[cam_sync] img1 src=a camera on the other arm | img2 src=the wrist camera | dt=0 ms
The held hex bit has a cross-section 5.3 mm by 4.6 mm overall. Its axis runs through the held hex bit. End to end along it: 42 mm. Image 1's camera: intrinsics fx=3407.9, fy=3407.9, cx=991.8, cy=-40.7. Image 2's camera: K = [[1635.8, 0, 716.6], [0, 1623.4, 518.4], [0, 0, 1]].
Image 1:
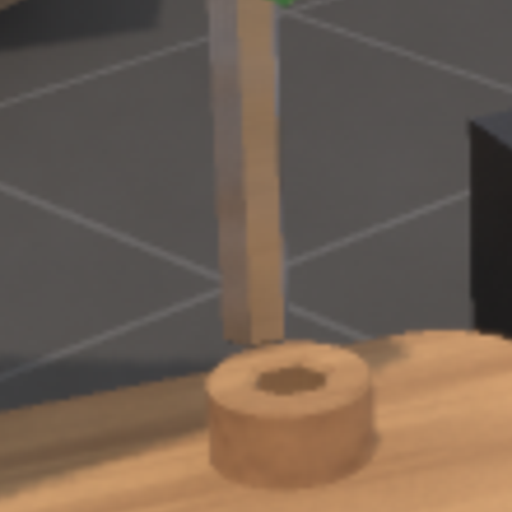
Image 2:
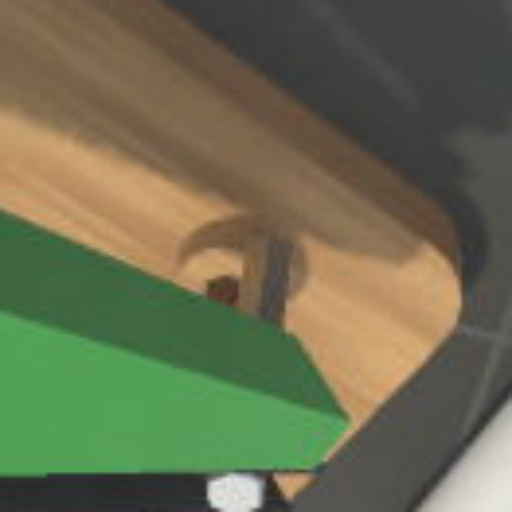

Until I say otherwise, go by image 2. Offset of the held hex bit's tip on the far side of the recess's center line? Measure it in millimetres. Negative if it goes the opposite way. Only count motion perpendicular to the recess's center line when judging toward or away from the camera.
-7
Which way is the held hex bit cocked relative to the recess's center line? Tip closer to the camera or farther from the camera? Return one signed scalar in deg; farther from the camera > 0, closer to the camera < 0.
0.8
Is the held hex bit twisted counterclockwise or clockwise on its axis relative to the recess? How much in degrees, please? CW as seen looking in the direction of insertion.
counterclockwise, 4.6 degrees
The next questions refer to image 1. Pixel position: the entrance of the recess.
(290, 375)
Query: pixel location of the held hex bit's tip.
(256, 334)
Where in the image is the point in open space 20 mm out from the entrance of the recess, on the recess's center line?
(281, 126)
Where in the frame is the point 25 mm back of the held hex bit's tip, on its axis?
(243, 25)
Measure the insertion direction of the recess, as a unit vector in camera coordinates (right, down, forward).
[-0.04, 0.95, 0.32]
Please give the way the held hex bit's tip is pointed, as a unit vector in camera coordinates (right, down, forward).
[-0.03, 0.95, 0.31]
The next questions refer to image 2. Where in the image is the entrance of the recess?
(230, 299)
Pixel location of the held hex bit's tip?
(270, 252)
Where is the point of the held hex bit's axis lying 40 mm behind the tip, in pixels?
(236, 479)
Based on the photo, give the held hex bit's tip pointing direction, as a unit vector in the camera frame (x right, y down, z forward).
[-0.14, -0.62, 0.77]
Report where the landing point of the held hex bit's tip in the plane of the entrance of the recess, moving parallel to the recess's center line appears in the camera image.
(270, 251)
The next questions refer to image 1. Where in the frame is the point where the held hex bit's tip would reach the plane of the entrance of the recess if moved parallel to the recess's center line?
(256, 337)
